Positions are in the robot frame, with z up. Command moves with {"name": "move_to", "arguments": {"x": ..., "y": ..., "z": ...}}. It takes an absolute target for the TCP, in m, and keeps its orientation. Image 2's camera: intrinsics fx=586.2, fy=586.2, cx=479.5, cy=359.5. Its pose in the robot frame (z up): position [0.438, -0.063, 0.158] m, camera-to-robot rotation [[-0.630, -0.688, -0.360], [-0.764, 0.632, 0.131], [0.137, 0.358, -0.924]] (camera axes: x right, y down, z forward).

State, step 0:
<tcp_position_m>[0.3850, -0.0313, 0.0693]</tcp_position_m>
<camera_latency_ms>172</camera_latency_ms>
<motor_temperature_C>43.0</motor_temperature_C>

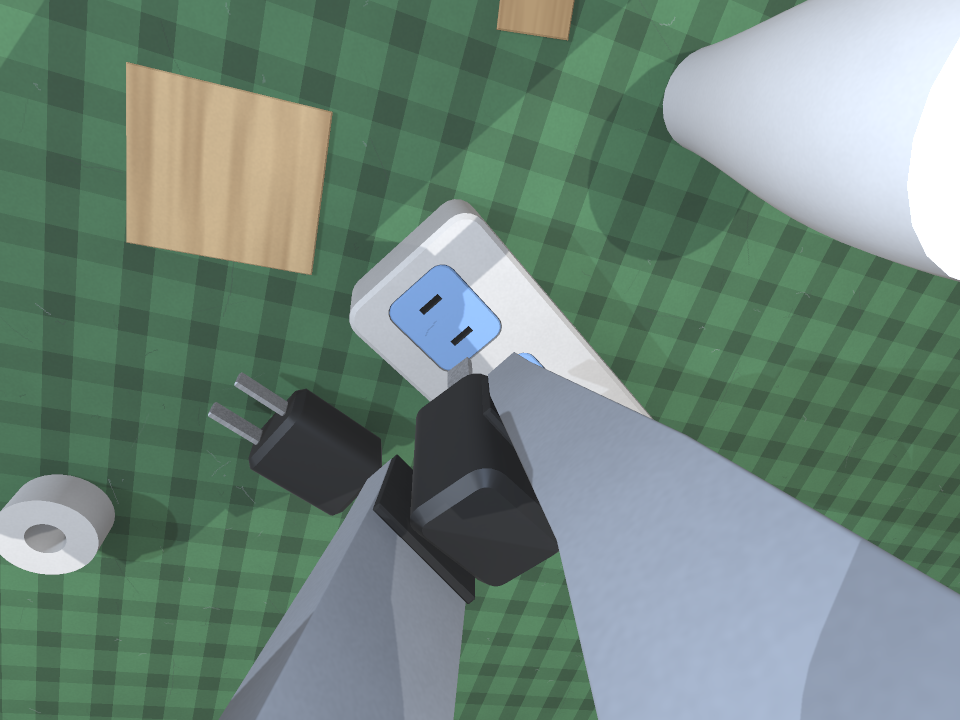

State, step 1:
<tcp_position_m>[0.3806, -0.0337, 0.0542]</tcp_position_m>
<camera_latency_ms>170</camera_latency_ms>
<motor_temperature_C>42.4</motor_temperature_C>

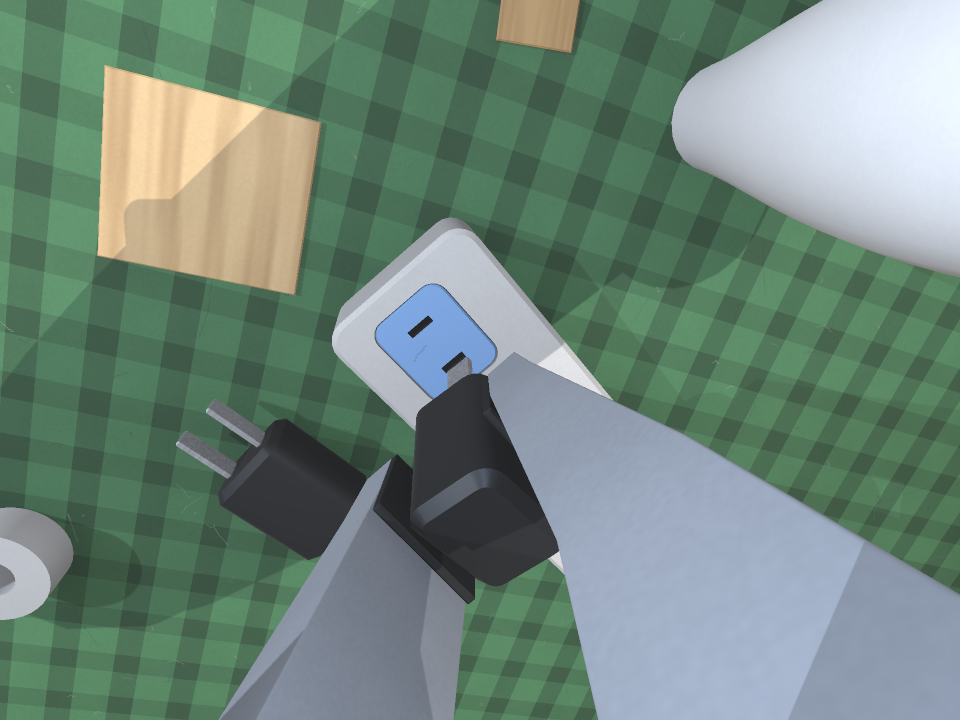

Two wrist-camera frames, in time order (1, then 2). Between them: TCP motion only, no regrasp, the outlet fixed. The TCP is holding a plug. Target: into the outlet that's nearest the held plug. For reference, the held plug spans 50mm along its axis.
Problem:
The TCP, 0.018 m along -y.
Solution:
{"name": "move_to", "arguments": {"x": 0.3806, "y": -0.0517, "z": 0.0542}}

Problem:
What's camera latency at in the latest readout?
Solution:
170 ms

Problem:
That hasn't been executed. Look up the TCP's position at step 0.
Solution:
[0.3850, -0.0313, 0.0693]
